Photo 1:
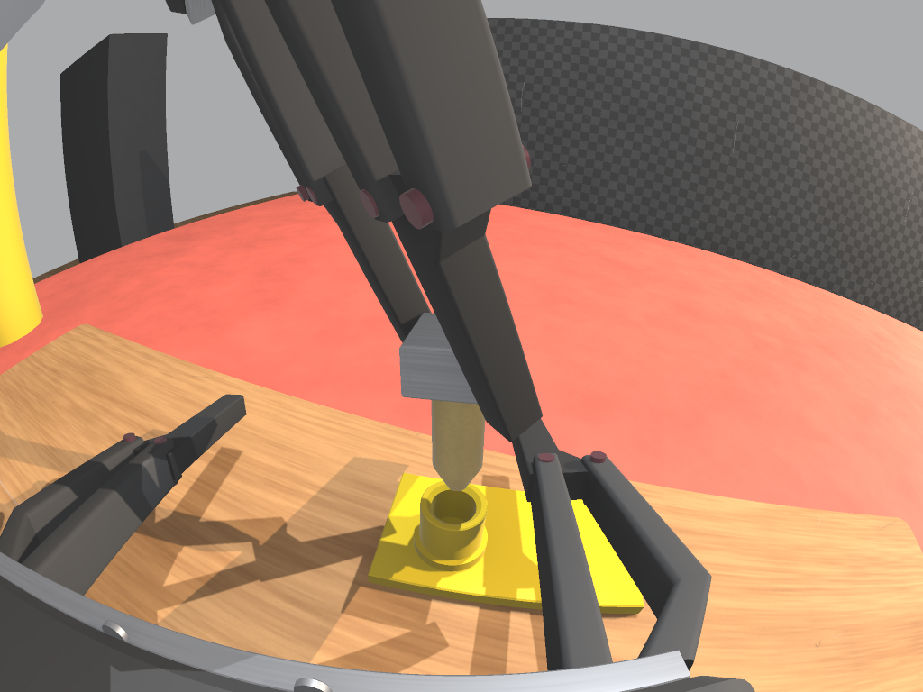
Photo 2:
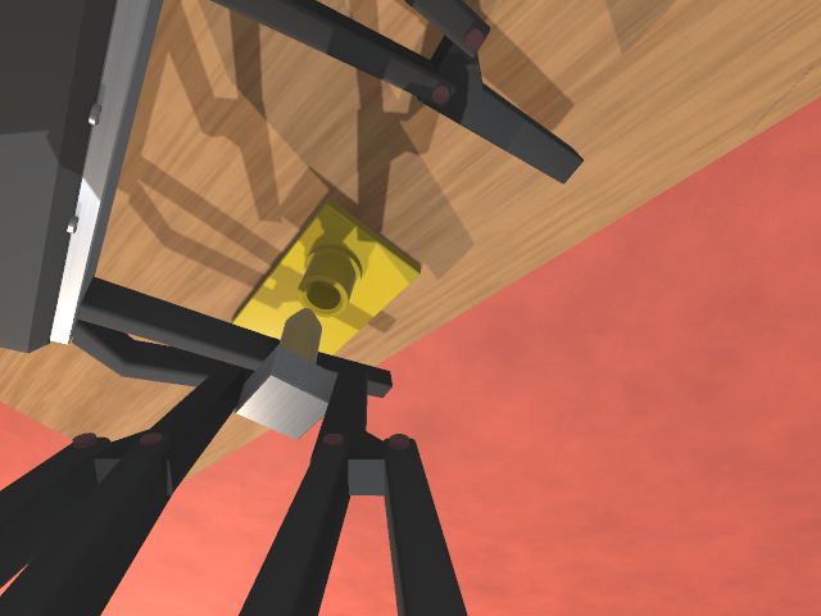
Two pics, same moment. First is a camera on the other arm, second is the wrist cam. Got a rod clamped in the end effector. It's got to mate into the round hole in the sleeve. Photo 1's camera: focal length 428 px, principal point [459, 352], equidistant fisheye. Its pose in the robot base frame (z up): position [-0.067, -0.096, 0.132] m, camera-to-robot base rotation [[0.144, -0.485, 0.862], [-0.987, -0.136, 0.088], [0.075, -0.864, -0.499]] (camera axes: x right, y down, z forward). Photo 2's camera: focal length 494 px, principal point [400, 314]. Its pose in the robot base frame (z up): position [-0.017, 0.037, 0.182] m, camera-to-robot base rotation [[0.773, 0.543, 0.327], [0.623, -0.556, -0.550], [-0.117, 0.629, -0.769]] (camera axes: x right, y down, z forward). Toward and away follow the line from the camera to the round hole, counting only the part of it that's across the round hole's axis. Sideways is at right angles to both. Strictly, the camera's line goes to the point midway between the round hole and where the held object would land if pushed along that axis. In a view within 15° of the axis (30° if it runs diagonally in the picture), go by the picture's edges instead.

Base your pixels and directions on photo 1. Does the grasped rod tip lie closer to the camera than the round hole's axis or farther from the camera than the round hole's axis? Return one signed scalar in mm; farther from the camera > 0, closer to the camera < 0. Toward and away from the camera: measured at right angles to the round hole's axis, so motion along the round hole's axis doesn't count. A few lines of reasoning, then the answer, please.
Photo 1: tip at [457, 484], round hole at [454, 503]
Photo 2: tip at [306, 313], round hole at [322, 297]
Let g be the gap along the axis, d the offset away from photo 1's camera, and s the offset to the right in photo 1
s ≈ 0.3 mm
In photo 1 it looks 5.5 mm out along the axis: 0.64 g + 0.77 d = 5.5
In photo 2 it looks -3.4 mm across the axis (right is positive): 0.98 d - 0.22 s = -3.4
Solving: g = 12.7 mm, d = -3.4 mm
Final answer: -3.4
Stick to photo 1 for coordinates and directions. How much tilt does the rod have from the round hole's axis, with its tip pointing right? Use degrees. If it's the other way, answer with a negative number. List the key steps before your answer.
Tip at [457, 484]
30 mm back along its center line: [458, 394]
If it were straight, that would be at [466, 401]
The difference has a component of 7.8 px left
At about 4.06 px/mm, that's 7.8 / 4.06 = 1.9 mm
Its rear end leans asin(1.9 / 30) = 4° that way, so its tip points right
Final answer: 4
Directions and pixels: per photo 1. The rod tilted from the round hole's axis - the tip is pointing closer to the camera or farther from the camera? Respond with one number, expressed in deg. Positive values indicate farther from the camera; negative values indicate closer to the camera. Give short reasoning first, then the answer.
If it were straight, the rod would be seen about 42° from end-on
It's seen about 48° from end-on
Its rear end leans 48 - 42 = 6° farther from the camera, so its tip points closer to the camera
Final answer: -6
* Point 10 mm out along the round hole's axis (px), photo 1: [456, 482]
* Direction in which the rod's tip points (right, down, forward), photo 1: [-0.02, 0.91, 0.41]
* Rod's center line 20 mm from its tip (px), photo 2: [298, 349]
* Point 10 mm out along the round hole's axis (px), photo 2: [316, 313]
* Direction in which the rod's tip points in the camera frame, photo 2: [0.00, -0.64, 0.77]
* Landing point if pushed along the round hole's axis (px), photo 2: [314, 294]
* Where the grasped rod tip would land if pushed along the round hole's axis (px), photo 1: [454, 511]
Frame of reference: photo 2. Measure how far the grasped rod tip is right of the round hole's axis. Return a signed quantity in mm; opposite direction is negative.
-3.4
